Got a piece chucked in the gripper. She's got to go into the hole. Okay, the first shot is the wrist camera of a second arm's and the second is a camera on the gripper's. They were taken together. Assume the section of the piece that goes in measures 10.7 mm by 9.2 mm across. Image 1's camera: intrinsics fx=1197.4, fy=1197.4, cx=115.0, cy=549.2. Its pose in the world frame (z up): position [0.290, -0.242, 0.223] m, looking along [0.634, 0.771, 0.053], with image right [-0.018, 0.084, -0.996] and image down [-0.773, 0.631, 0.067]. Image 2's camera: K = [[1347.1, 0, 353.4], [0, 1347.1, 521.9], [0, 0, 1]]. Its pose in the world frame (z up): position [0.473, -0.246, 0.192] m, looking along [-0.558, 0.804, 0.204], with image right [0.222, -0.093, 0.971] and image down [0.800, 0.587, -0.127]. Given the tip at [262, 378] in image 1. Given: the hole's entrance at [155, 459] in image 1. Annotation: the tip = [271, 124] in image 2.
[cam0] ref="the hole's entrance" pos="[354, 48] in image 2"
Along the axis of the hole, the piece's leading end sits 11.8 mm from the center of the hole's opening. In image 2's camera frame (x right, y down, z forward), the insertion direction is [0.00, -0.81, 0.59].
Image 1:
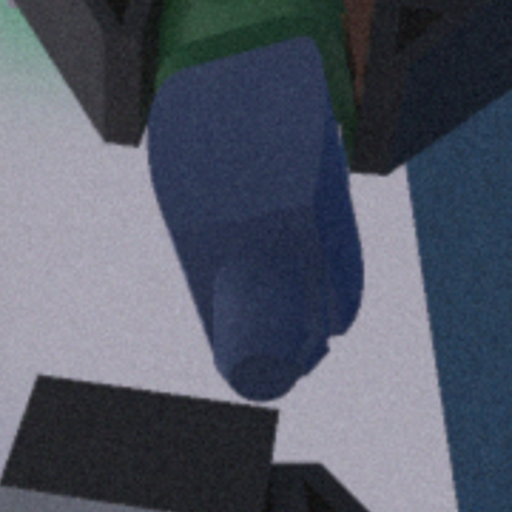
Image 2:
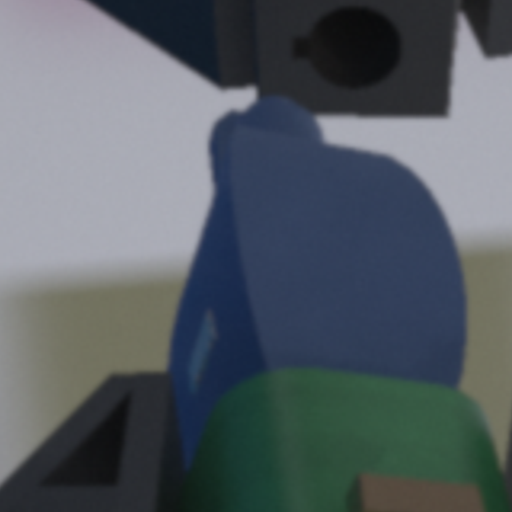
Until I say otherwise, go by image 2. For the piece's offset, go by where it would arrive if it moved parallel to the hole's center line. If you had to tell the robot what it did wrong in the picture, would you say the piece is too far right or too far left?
I'd say it's too far left.

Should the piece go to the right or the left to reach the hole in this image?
The right

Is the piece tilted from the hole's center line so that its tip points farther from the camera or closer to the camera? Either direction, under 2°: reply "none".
none

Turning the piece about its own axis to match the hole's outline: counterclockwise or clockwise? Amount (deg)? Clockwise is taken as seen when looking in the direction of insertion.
19° counterclockwise

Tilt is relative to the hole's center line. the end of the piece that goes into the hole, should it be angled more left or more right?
right
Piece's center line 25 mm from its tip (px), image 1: [260, 211]
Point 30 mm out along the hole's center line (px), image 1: [209, 245]
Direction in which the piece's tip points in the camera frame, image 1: [-0.07, 0.79, -0.61]
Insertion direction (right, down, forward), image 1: [-0.20, 0.77, -0.61]
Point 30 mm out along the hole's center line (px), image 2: [355, 259]
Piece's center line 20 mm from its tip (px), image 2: [295, 271]
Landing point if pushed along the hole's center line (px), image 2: [275, 48]
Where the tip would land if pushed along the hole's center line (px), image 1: [244, 472]
